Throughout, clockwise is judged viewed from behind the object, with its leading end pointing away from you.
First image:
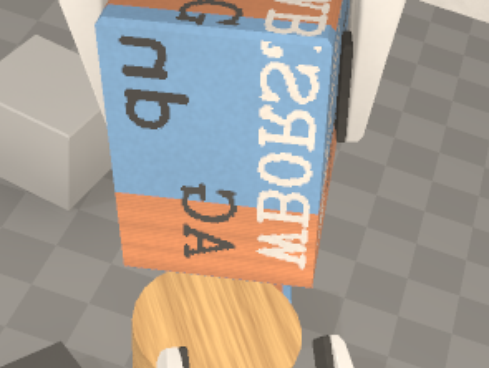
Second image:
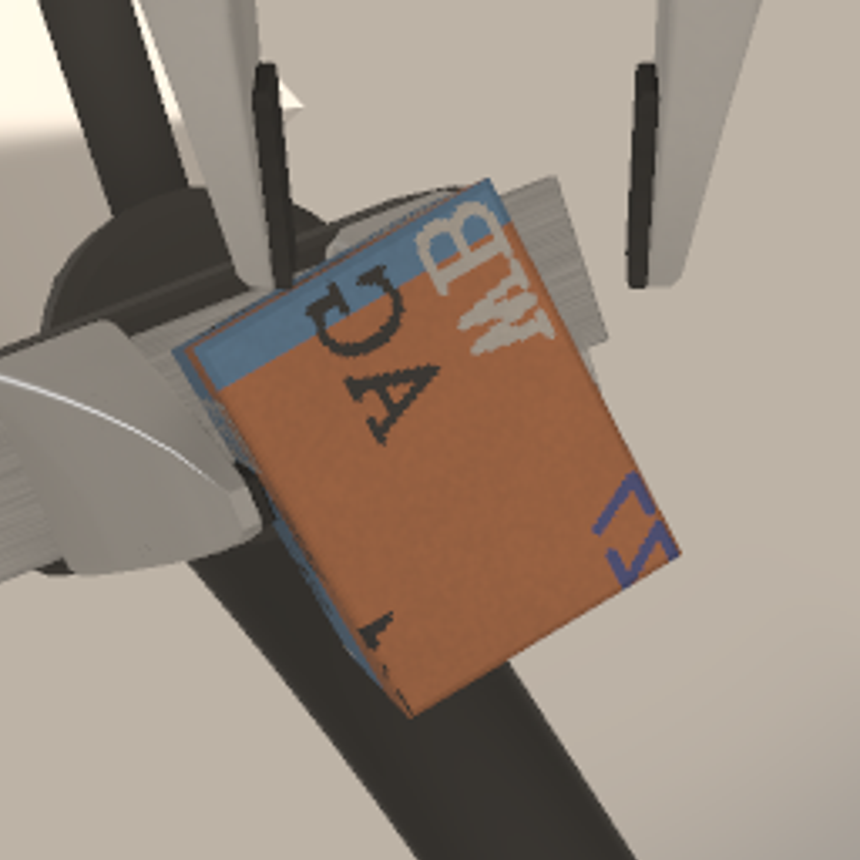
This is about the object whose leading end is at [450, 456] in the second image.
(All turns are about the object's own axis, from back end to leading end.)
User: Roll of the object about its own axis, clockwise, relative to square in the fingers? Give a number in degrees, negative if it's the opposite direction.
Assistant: 9
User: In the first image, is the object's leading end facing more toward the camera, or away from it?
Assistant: away
